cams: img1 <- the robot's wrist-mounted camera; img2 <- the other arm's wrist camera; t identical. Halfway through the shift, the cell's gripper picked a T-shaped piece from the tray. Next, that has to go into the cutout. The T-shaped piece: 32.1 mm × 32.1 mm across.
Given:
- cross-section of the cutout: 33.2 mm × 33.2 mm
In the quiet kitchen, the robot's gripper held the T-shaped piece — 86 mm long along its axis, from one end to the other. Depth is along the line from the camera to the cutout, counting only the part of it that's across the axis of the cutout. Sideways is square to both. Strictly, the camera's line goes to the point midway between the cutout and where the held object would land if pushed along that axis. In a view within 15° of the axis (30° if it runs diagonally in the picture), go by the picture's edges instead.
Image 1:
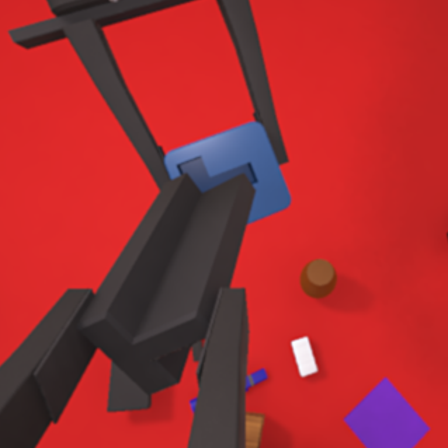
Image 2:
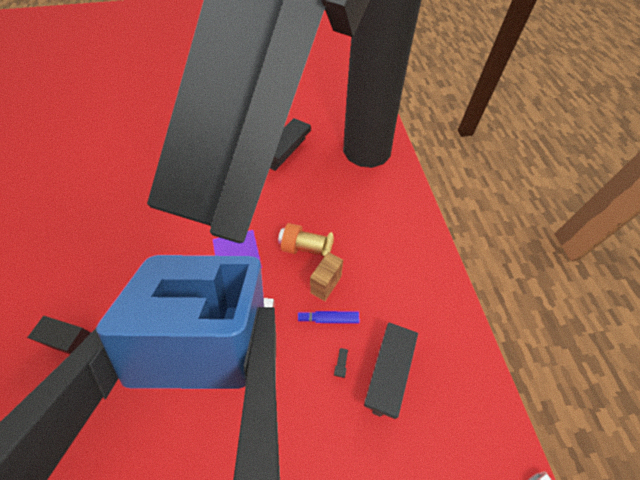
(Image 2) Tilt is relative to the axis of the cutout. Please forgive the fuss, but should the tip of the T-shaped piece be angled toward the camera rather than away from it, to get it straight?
No
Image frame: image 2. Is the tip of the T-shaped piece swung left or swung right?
It's swung left.
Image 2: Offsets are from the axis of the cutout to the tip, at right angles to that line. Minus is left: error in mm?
4.2 mm
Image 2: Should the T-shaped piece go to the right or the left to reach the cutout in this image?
The left
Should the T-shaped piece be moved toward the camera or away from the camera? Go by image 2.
toward the camera
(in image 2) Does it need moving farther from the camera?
No.
